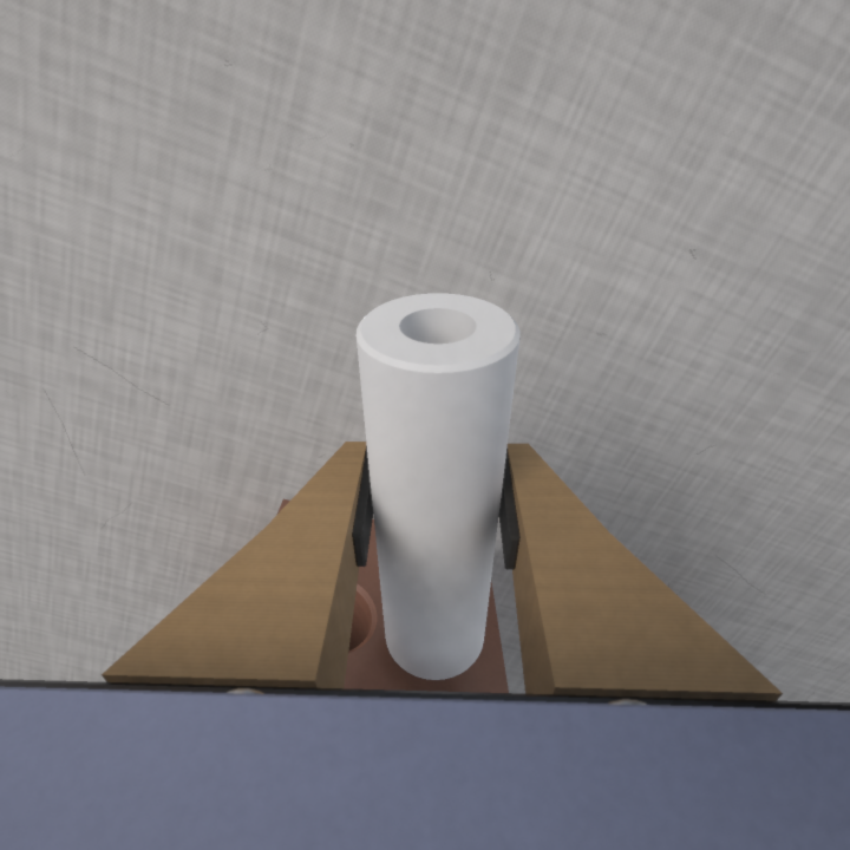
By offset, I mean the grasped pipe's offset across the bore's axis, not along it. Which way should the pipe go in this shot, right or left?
It should go left.
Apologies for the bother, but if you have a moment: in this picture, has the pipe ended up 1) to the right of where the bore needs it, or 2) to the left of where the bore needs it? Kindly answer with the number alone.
1
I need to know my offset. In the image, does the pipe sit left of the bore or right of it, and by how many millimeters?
Right of it, 24.8 mm
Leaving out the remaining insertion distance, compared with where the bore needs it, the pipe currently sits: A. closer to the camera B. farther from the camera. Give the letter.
A
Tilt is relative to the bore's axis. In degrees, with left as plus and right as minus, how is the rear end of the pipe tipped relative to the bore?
+14°
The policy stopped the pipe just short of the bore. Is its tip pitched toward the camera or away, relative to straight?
Its tip is pitched away from the camera.
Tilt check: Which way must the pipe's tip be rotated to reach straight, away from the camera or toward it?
The tip must be rotated 13° toward the camera.
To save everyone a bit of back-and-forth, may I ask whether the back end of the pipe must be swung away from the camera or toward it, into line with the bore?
Away
